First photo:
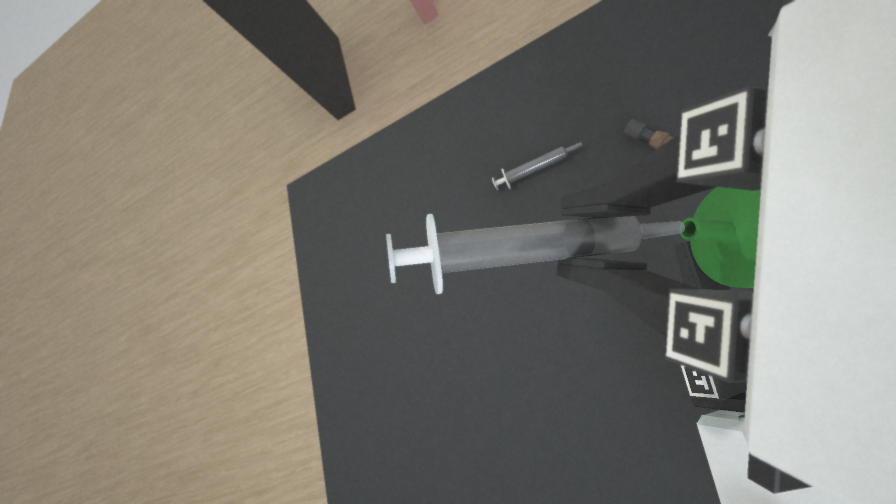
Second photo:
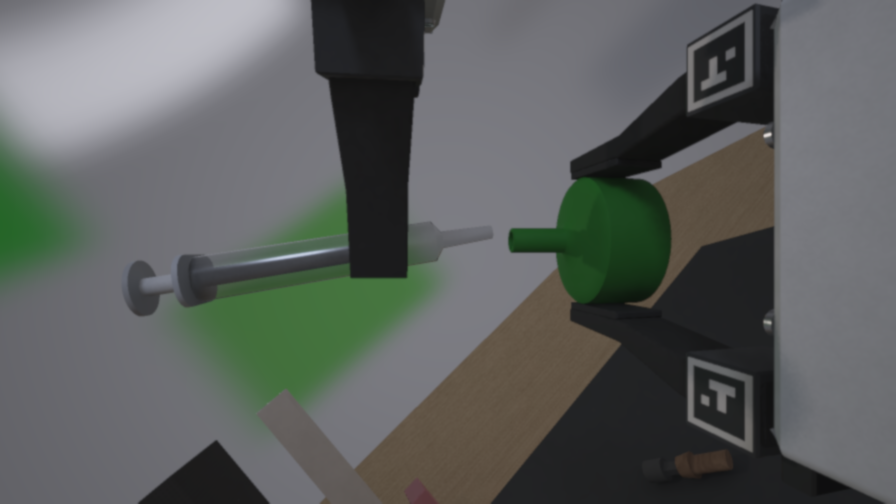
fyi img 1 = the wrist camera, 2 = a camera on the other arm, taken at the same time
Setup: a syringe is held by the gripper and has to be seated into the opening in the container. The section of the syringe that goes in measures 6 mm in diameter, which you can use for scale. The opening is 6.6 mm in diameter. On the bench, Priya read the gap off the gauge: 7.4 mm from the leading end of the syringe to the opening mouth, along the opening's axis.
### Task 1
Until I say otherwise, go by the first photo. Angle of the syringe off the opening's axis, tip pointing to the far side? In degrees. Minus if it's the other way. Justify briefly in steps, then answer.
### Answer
If it were straight, the syringe would be seen about 44° from end-on
It's seen about 51° from end-on
Its tail end leans 51 - 44 = 7° to the far side, so its tip points to the near side
So: -7
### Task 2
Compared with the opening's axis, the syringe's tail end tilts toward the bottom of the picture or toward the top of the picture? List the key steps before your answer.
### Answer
Tip at (680, 227)
50 mm back along its center line: (557, 240)
If it were straight, that would be at (566, 218)
The difference has a component of 22.6 px toward the bottom of the picture
At about 2.8 px/mm, that's 22.6 / 2.8 = 8.1 mm
Its tail end leans asin(8.1 / 50) = 9° that way, so its tip points toward the top of the picture
So: down
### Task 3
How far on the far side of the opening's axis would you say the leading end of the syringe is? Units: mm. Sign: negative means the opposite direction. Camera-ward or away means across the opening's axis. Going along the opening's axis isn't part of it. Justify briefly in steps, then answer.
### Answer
The first photo: tip at (680, 227), opening at (688, 229)
The second photo: tip at (490, 231), opening at (510, 240)
Let g be the gap along the axis, d the offset away from the first photo's camera, and s the offset downward in the first photo
s ≈ -0.4 mm
In the first photo it looks 2.8 mm out along the axis: 0.68 g + 0.73 d = 2.8
In the second photo it looks 7.0 mm out along the axis: 0.97 g + 0.09 d - 0.23 s = 7.0
Solving: g = 7.4 mm, d = -3.1 mm
So: -3.1
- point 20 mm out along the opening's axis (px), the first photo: (647, 226)
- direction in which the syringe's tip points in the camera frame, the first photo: [0.98, -0.11, 0.15]
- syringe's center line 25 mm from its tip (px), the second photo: (422, 243)
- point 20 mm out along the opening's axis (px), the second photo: (455, 240)
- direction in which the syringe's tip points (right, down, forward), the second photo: [0.97, -0.16, 0.20]
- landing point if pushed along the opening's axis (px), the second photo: (511, 232)
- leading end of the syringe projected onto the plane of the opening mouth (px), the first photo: (695, 228)
